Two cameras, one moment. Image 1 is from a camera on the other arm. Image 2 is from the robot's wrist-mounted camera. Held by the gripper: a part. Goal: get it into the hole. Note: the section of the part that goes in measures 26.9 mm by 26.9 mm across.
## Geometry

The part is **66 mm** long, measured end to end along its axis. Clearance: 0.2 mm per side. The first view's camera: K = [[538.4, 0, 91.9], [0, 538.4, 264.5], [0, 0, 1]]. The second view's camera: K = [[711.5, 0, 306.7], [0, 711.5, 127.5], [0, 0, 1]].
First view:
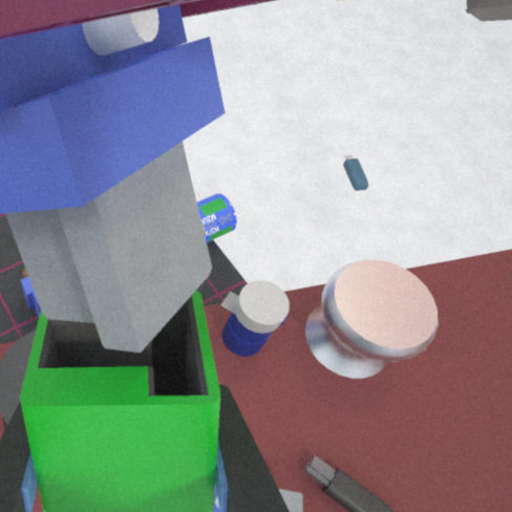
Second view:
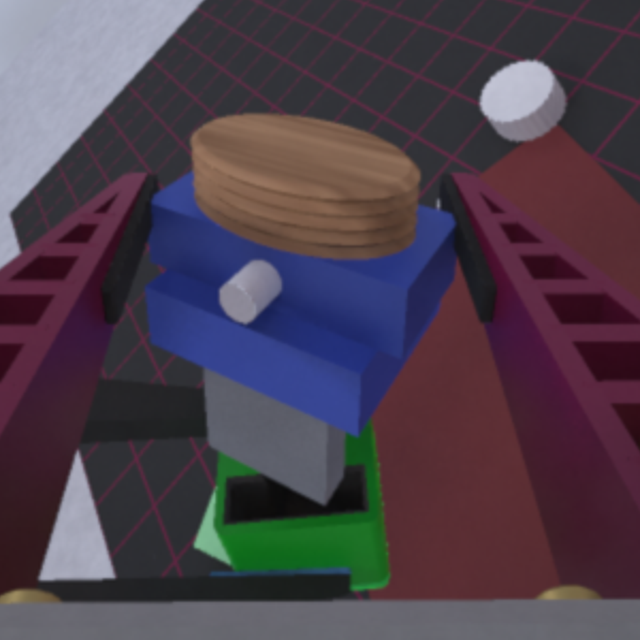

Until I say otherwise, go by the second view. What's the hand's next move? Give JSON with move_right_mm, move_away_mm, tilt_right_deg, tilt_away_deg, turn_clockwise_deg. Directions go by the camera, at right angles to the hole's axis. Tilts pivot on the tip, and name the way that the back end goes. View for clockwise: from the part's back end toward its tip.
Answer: {"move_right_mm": -2.0, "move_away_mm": 0.3, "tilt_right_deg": -11, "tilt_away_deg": -10, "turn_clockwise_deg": -31}
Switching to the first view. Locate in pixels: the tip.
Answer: (117, 306)
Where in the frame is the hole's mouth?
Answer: (120, 340)
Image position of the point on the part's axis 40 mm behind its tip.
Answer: (49, 89)
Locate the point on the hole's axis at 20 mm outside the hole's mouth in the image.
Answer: (113, 247)
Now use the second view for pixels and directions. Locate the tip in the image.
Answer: (300, 430)
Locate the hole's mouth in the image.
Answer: (294, 447)
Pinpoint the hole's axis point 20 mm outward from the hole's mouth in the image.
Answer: (279, 394)
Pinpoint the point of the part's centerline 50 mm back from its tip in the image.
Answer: (300, 225)
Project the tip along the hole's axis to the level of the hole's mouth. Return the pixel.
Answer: (304, 446)
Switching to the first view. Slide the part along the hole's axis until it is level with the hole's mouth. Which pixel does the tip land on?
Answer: (119, 333)
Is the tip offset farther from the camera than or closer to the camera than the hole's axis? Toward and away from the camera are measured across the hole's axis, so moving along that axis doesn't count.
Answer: Farther
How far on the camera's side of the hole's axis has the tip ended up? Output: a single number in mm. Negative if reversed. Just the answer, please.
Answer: -2.0
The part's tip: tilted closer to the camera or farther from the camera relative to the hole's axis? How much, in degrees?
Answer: Closer, 9°
